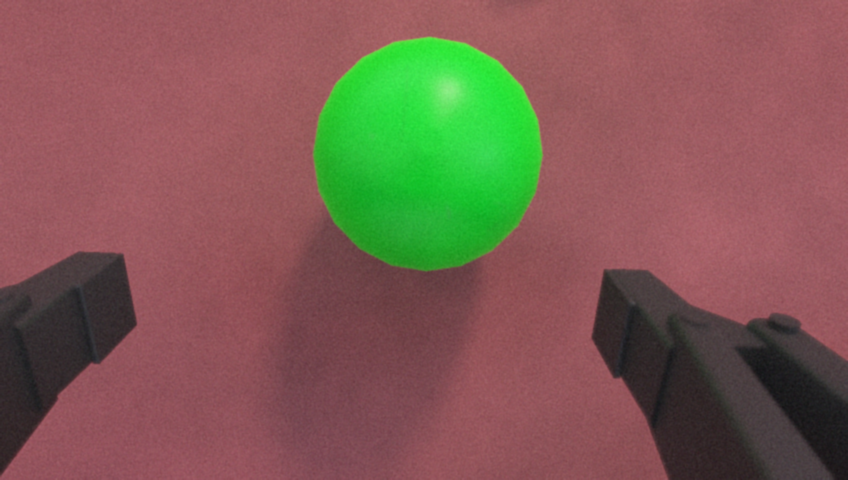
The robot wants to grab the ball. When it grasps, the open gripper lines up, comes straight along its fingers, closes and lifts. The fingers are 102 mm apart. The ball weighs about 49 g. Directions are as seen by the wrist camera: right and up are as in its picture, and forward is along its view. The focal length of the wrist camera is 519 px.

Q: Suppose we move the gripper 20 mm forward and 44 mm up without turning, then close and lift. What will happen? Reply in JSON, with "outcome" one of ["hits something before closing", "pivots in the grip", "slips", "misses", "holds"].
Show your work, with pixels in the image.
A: Open fingertips: (173, 110) and (570, 125)
Their height above the table: 18 mm
Way in: clear.
The fingers overlap it by 39 mm from their tips.
Width at the pads: 53 mm
Once gripped, the pads press on it head-on.
Weight: about 49 g
Center of mass: (427, 158)
The pads can hold that.
Answer: {"outcome": "holds"}

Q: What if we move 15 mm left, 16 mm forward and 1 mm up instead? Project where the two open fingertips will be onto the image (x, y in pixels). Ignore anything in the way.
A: (108, 279) and (517, 292)

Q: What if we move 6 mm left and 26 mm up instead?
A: (104, 169) and (570, 186)
